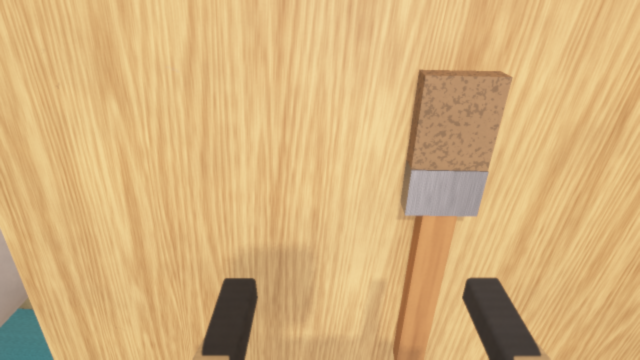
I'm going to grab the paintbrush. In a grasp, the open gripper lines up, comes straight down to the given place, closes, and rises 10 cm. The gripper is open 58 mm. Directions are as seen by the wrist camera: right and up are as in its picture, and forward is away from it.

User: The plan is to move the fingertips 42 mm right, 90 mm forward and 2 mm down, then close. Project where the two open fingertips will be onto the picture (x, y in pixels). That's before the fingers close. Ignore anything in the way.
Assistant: (366, 241) and (476, 240)

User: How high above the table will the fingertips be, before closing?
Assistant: 16 mm

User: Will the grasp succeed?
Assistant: No.

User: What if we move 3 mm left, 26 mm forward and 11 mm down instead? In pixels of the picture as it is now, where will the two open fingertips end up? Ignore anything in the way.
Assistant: (260, 297) and (425, 297)

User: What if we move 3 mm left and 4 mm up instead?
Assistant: (245, 273) and (451, 273)

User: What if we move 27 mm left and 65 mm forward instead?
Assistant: (223, 246) and (349, 246)

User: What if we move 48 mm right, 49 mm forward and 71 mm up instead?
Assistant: (391, 82) and (531, 81)

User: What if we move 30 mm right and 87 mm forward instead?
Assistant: (342, 238) and (454, 238)

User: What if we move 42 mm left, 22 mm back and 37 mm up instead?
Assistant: (50, 150) and (312, 149)

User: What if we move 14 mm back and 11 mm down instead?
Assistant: (247, 350) and (486, 350)
